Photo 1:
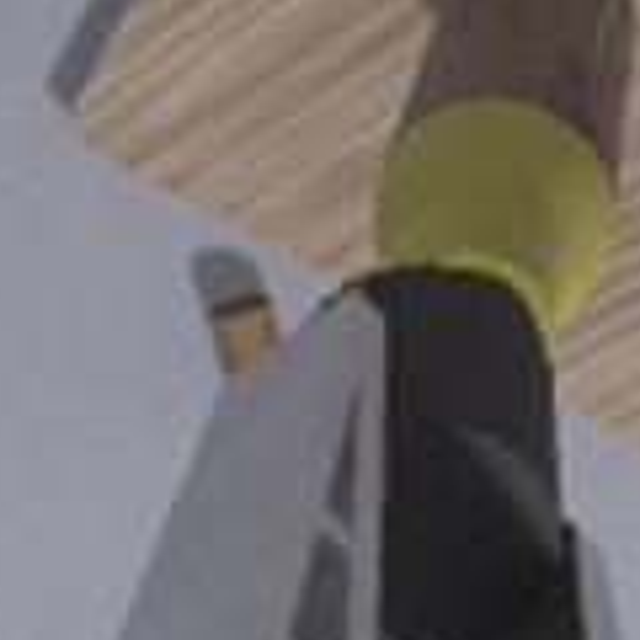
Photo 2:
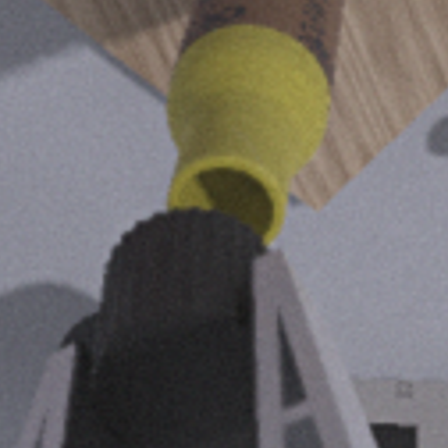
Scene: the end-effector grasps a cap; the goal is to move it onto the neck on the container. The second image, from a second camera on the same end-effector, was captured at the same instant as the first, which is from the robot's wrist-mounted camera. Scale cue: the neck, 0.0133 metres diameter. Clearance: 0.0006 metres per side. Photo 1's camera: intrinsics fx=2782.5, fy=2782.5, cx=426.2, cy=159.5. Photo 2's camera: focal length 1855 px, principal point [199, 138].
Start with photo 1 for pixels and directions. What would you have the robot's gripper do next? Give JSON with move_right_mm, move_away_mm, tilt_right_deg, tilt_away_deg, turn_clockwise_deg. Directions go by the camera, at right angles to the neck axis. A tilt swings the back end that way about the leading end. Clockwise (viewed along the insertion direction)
{"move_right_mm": 2.3, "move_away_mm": 1.3, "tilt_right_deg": -7, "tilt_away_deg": -4, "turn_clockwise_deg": 0}
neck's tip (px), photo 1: [465, 334]
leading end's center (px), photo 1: [421, 380]
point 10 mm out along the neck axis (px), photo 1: [452, 388]
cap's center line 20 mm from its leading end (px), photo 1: [417, 536]
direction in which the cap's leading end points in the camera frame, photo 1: [0.01, -0.42, 0.91]
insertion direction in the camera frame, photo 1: [0.10, -0.33, 0.94]
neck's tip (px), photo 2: [225, 209]
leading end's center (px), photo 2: [191, 284]
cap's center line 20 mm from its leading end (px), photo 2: [188, 388]
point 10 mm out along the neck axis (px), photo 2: [214, 258]
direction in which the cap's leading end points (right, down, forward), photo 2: [0.01, -0.42, 0.91]
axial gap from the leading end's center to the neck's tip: 13 mm
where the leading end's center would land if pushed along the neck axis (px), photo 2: [206, 220]
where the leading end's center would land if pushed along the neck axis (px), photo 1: [439, 310]
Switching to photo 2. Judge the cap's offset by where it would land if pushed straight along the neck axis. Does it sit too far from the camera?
Yes.
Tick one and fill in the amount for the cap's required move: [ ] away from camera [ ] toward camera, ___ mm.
Toward camera, 2 mm
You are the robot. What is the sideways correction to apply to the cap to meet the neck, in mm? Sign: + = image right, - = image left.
+2 mm
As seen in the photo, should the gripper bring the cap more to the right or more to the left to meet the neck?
It should bring it more to the right.
